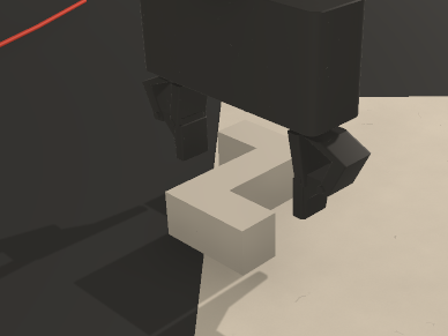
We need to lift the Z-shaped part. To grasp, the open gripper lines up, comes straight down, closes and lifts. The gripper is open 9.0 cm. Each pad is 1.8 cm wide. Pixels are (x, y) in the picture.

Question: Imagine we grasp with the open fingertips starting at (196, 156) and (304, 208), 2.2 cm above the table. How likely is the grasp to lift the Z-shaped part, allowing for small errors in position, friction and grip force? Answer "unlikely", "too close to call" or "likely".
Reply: likely
